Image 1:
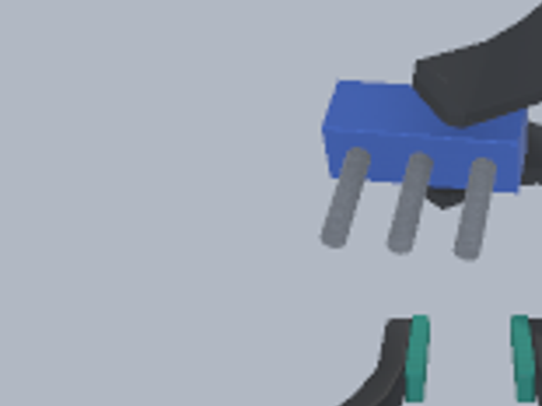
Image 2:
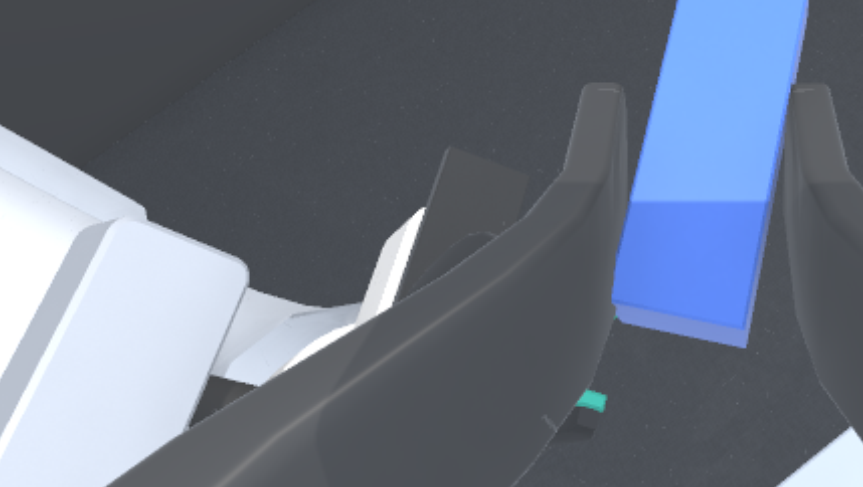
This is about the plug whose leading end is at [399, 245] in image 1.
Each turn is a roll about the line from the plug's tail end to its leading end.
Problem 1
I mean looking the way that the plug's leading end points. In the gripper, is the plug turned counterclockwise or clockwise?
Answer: clockwise
